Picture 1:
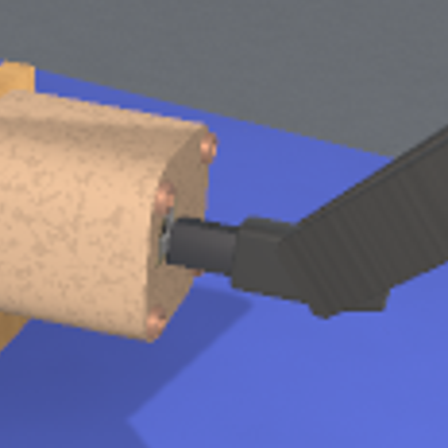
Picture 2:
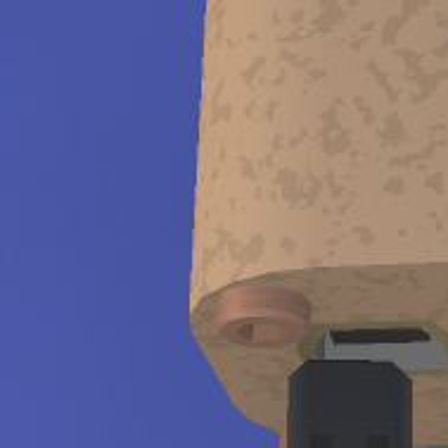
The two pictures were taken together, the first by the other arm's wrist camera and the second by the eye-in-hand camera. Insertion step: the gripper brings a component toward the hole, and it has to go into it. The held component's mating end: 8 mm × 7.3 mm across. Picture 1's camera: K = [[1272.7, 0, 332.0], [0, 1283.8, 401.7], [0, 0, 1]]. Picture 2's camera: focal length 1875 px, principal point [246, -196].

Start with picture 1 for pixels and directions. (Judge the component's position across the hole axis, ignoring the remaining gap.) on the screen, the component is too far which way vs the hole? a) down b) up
a
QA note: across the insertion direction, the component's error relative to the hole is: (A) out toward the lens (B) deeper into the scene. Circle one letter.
A
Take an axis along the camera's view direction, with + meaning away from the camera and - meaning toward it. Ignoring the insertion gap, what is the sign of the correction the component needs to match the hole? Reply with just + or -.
+
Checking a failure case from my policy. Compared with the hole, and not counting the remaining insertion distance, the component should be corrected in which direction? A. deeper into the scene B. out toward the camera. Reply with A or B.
A
